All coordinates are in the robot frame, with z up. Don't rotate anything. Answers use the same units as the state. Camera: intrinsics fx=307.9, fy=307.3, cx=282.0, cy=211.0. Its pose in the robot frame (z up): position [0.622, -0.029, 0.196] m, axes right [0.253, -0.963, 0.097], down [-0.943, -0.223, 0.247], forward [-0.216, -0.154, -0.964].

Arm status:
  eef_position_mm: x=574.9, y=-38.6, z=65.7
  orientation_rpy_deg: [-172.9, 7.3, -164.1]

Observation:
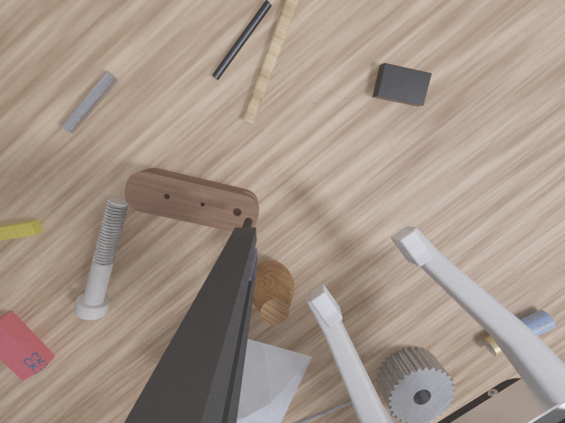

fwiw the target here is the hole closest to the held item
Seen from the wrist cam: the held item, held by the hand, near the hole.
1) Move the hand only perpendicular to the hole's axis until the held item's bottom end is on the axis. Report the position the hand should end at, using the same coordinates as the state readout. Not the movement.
x=573.0, y=-31.9, z=65.7

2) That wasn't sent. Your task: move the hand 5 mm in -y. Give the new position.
x=574.9, y=-43.6, z=65.7
